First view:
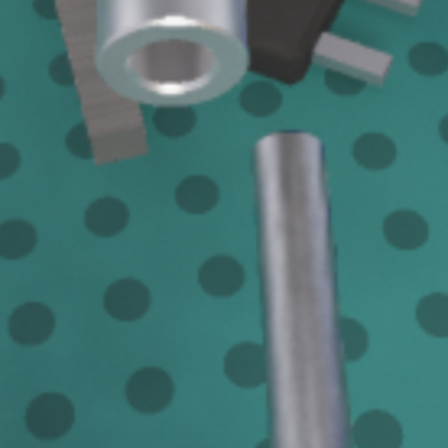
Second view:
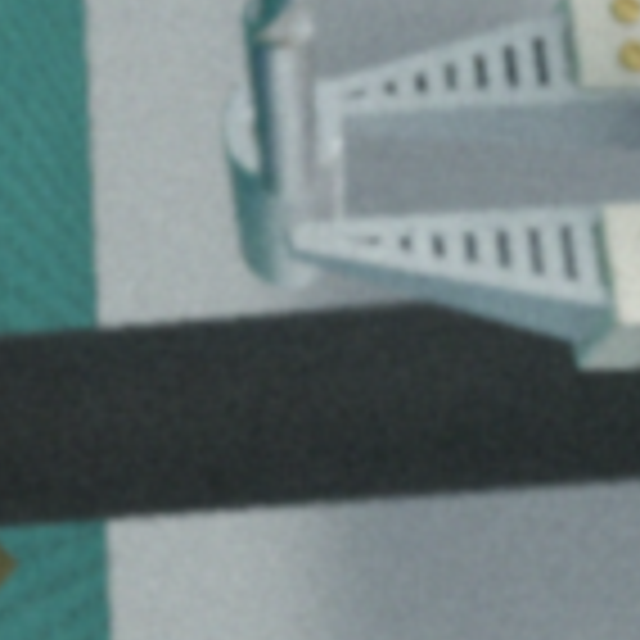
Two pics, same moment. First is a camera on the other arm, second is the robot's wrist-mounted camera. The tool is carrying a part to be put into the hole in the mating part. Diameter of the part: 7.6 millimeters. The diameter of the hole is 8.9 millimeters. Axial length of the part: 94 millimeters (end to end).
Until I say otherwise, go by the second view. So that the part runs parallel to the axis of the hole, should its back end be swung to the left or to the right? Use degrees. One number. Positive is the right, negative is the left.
0

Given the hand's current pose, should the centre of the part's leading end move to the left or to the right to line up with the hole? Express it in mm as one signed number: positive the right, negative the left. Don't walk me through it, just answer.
0

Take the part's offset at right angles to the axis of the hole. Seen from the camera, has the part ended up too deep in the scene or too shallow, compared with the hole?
Too shallow

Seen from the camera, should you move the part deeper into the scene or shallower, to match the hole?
Deeper
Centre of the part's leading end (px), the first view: [287, 144]
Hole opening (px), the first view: [172, 67]
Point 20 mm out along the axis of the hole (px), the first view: [176, 232]
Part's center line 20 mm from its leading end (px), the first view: [301, 325]
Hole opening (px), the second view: [282, 123]
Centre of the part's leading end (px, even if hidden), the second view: [288, 173]
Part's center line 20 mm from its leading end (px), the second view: [283, 105]
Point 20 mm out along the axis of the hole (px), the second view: [277, 56]
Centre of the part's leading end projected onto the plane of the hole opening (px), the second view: [290, 204]
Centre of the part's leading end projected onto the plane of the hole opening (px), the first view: [280, 60]
